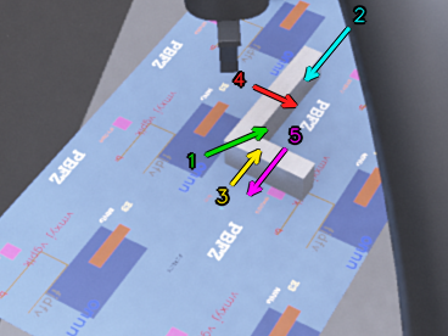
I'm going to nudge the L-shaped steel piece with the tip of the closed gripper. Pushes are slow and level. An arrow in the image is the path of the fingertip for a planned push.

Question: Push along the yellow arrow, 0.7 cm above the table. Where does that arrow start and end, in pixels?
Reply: From (232, 183) to (258, 151)

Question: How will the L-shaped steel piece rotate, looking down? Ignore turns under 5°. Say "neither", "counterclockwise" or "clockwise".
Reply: neither
